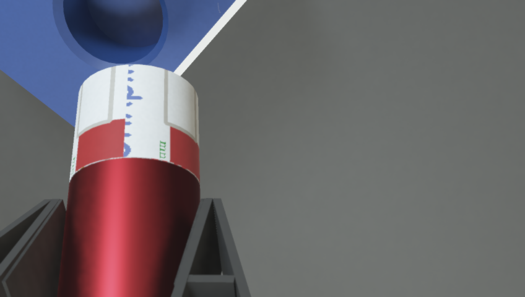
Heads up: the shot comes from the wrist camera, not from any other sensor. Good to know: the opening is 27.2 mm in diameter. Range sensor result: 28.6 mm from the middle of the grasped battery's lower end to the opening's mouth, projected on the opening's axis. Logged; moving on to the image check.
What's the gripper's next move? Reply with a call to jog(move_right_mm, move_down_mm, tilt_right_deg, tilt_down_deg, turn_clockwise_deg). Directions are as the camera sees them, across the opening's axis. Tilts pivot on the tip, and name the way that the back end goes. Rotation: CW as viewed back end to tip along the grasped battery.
jog(-15.8, -11.2, -10, -33, 0)
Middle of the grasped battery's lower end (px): [139, 99]
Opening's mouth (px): [110, 16]
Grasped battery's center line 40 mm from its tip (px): [132, 274]
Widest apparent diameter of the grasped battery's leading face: 119 px
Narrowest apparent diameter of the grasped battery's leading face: 67 px
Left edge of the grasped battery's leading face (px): [82, 105]
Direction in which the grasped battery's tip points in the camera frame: [-0.08, -0.86, 0.50]
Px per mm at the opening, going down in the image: 3.8
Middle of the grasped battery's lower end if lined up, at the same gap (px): [64, 48]
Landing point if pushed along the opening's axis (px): [172, 59]
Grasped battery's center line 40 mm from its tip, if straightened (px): [63, 192]
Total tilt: 35°
